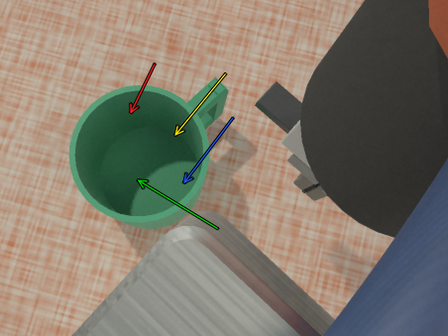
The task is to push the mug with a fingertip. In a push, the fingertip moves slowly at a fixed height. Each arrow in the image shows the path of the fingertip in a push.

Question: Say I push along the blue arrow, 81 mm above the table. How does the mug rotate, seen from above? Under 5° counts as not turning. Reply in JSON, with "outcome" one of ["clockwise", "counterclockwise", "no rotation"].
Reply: {"outcome": "clockwise"}
